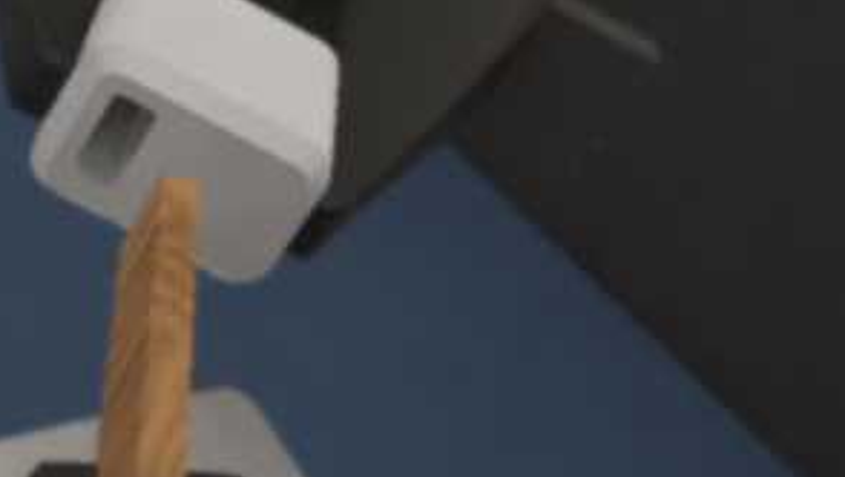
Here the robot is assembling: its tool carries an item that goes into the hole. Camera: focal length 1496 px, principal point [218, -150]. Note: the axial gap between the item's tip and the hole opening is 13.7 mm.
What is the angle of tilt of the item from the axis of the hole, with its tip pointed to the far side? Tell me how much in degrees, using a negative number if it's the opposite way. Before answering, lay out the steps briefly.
Tip at [160, 214]
20 mm back along its center line: [144, 391]
If it were straight, that would be at [118, 380]
The difference has a component of 4.3 px to the far side
At about 11.47 px/mm, that's 4.3 / 11.47 = 0.4 mm
Its rear end leans asin(0.4 / 20) = 1° that way, so its tip points to the near side
Final answer: -1
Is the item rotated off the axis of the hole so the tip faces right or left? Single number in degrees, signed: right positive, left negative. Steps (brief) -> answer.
Tip at [160, 214]
20 mm back along its center line: [144, 391]
If it were straight, that would be at [118, 380]
The difference has a component of 28.6 px right
At about 14.39 px/mm, that's 28.6 / 14.39 = 2.0 mm
Its rear end leans asin(2.0 / 20) = 6° that way, so its tip points left
Final answer: -6
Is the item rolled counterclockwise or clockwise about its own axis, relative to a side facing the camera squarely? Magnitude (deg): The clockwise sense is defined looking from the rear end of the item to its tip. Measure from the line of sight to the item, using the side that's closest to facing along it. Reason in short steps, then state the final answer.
Across its tip, its midline runs from [142, 206] to [178, 221]
Square to the camera, that would run from [140, 212] to [180, 215]
So it's rolled about 20° clockwise
Final answer: Clockwise, 20°
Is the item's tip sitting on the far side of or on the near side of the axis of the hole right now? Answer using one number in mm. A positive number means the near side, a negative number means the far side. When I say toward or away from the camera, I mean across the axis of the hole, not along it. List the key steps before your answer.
Tip at [160, 214], hole at [113, 142]
Gap along the axis ≈ 13.7 mm
Pushed straight in, it lands at [182, 126]
Its miss has a component of 34.6 px to the near side
Scale that way ≈ 9.44 px/mm
Offset = 34.6 / 9.44 = 3.7 mm
Final answer: 3.7
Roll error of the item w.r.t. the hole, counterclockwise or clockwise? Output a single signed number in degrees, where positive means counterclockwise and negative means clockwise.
3
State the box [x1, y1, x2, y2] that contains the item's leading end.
[121, 167, 200, 259]
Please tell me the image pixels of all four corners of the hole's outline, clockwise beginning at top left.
[115, 91], [159, 114], [111, 191], [68, 169]
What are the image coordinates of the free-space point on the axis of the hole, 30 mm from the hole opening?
[41, 361]
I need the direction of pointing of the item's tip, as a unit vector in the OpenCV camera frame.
[0.02, -0.39, 0.92]
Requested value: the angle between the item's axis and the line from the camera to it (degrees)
37°
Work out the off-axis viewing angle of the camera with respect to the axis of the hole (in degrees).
33°
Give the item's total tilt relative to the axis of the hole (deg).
6°
